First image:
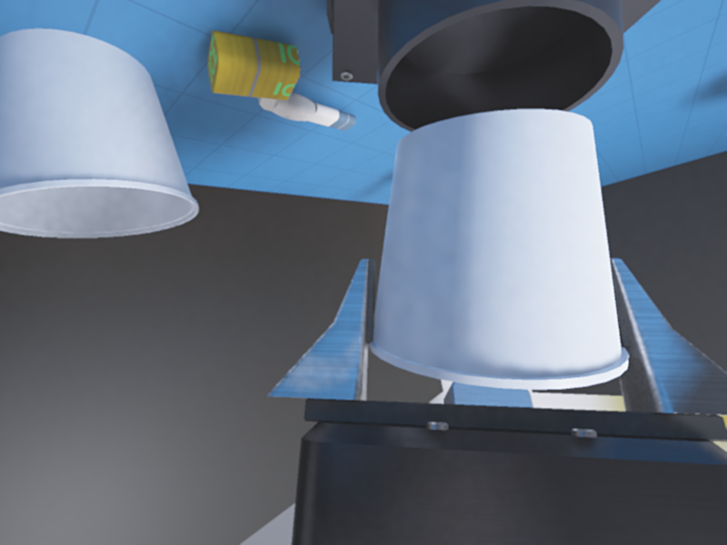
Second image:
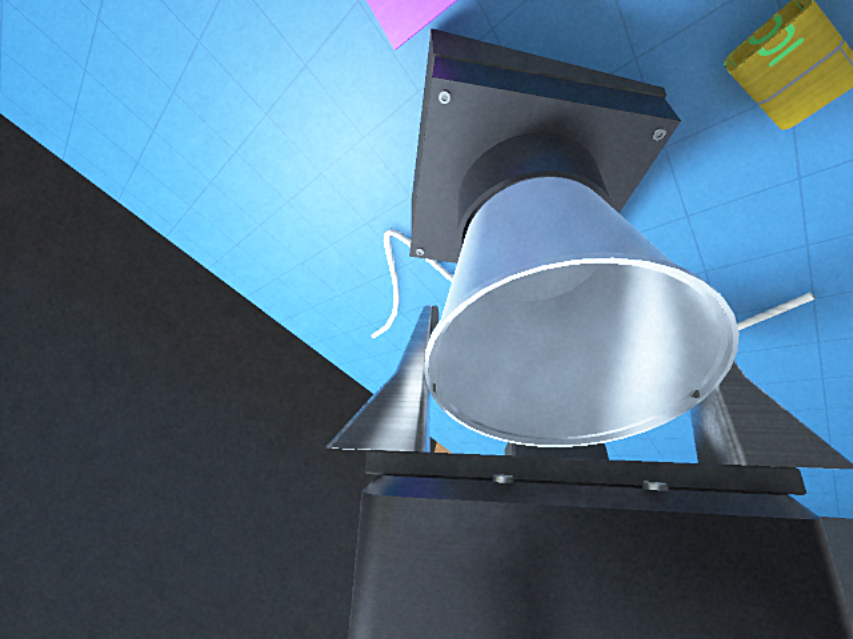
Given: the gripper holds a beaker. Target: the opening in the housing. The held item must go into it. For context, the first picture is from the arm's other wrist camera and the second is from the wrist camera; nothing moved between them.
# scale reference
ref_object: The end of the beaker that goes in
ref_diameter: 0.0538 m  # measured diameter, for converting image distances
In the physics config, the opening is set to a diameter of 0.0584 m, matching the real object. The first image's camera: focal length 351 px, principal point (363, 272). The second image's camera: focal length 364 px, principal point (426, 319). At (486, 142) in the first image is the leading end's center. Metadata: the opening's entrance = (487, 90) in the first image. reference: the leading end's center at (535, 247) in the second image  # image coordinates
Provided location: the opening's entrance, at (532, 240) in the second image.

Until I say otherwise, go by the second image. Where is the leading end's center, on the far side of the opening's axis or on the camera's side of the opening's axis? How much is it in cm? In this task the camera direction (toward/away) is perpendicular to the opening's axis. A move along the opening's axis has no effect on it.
0.72 cm to the camera's side
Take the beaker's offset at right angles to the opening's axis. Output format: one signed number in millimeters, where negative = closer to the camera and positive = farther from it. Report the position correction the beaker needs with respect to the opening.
7.2
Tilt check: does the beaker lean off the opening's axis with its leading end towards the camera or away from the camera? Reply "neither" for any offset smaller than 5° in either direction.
away
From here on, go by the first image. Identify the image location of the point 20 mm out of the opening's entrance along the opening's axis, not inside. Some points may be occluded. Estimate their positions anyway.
(488, 158)
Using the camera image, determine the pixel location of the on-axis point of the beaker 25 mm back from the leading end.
(484, 225)
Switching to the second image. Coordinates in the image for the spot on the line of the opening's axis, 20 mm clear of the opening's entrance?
(538, 275)
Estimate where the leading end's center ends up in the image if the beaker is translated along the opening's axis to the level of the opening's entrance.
(532, 226)
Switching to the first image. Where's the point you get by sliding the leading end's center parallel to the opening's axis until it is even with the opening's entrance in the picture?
(485, 104)
